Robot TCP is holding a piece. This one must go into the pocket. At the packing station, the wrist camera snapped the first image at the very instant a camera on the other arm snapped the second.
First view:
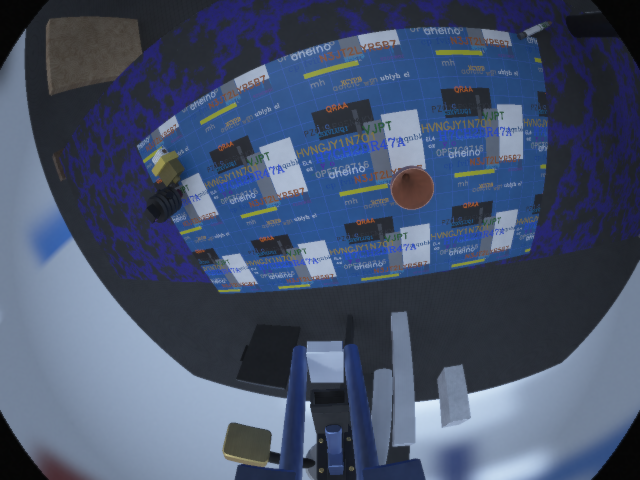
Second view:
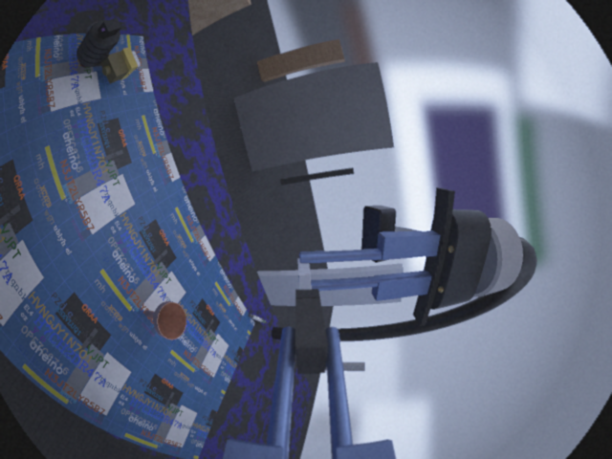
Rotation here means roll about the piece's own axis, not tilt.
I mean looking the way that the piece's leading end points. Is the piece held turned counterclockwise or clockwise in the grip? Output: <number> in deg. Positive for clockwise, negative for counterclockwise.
3
